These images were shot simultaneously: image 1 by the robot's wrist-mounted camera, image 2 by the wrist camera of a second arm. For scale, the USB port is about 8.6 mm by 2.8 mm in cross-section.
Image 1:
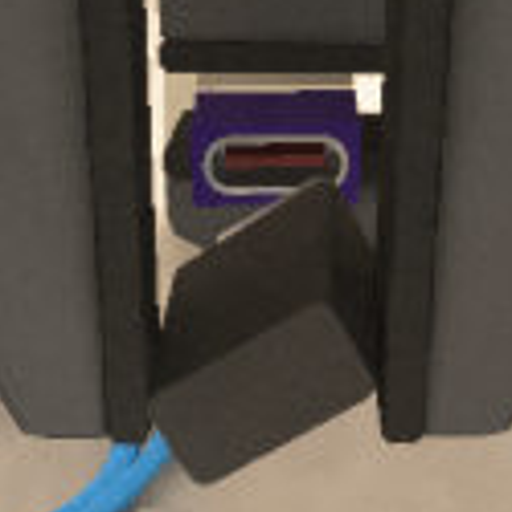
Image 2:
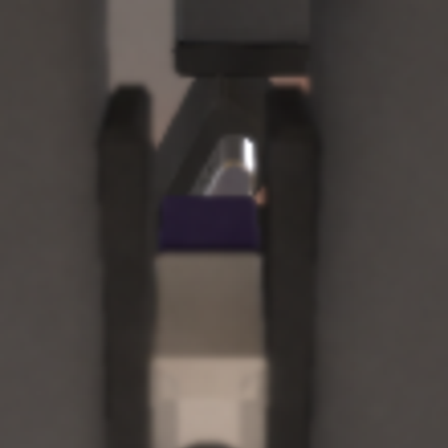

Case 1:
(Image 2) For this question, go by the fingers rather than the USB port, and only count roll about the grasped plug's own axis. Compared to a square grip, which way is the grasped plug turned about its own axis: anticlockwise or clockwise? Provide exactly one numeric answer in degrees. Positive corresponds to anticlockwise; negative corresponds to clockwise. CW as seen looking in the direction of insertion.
31

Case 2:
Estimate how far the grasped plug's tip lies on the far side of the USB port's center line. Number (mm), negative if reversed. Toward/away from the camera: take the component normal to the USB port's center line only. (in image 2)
0.0

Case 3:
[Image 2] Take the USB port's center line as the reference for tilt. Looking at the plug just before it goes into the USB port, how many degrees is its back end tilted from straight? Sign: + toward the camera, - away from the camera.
-2°

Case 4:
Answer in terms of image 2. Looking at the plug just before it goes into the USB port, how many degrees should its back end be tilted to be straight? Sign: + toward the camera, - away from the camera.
+2°

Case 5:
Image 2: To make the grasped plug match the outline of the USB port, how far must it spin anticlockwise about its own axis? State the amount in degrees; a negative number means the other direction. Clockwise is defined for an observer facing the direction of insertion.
-31

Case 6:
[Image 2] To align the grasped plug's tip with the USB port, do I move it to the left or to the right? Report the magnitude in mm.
0.1 mm left
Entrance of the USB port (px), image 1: (275, 165)
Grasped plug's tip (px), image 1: (277, 223)
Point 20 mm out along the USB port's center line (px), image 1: (277, 271)
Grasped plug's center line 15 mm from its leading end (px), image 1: (268, 316)
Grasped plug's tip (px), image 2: (210, 226)
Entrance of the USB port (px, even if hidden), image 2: (208, 298)
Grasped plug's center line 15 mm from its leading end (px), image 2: (209, 163)
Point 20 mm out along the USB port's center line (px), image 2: (208, 187)
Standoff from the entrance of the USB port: 12.0 mm
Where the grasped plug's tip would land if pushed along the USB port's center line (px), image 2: (210, 297)
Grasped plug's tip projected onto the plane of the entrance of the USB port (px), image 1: (276, 163)
